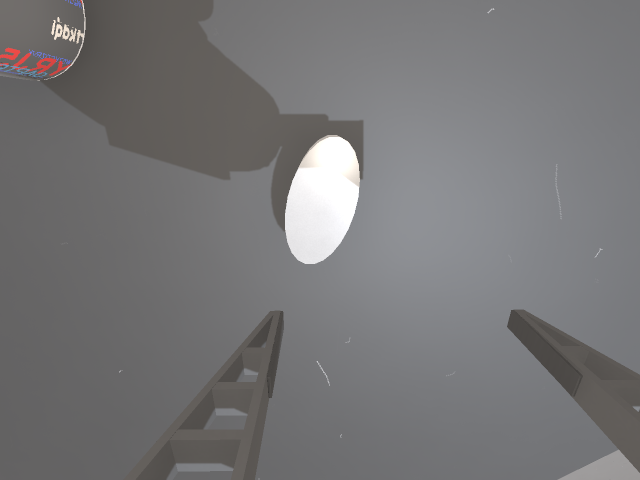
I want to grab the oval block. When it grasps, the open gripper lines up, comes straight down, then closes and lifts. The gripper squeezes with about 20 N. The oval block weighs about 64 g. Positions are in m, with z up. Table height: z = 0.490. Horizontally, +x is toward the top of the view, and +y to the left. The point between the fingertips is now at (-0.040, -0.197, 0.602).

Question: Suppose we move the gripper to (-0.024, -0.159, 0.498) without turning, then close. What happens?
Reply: It's held firmly, and lifts cleanly.
